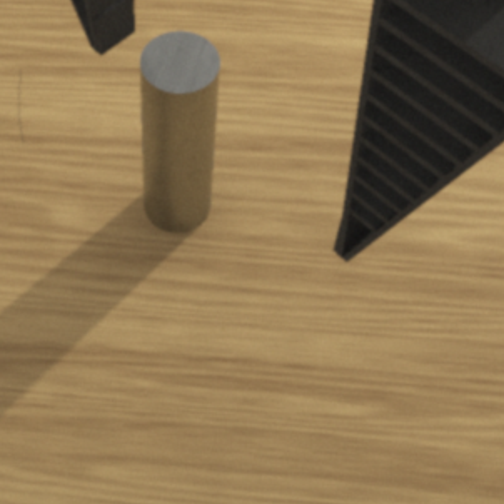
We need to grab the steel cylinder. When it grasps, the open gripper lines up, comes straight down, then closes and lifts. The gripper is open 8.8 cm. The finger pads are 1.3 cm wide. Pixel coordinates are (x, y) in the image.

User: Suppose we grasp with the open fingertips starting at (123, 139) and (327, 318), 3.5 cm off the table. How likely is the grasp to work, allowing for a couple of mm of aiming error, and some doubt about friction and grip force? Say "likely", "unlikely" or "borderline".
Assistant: borderline
